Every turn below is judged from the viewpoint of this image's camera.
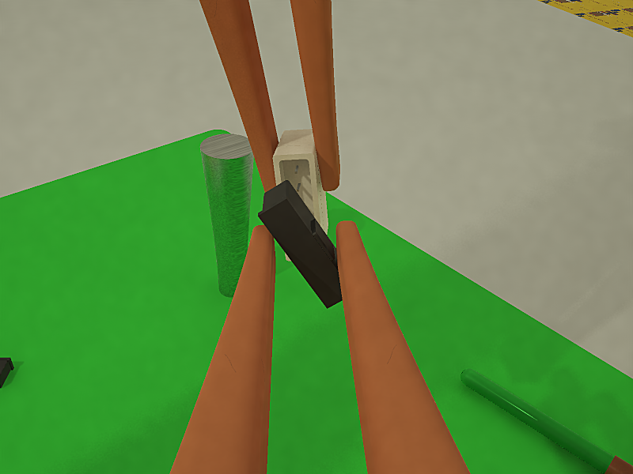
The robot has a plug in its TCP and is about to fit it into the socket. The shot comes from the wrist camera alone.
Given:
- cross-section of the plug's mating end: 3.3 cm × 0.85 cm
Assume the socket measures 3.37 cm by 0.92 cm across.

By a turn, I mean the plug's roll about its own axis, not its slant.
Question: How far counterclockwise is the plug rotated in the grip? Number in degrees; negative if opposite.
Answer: +30
